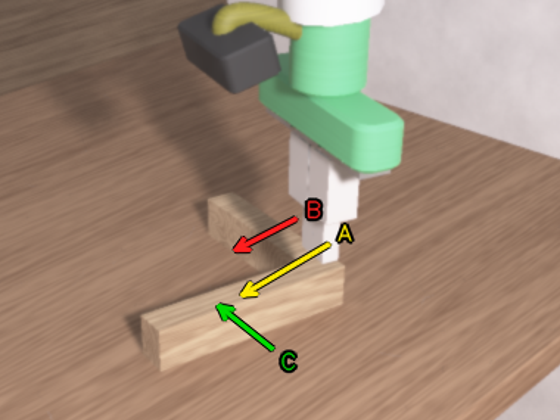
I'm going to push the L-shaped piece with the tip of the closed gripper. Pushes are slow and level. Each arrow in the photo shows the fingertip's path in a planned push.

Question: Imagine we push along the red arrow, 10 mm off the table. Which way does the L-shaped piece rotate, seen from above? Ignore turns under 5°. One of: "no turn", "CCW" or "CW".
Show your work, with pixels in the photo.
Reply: The push goes from (295, 219) to (236, 249).
In the photo, it goes mostly left.
The center of mass is at (254, 278). Projected to the push's height, it's at (254, 285).
The push's line passes above the center of mass.
Pushing left, above the center of mass, turns it counterclockwise.
Answer: CCW
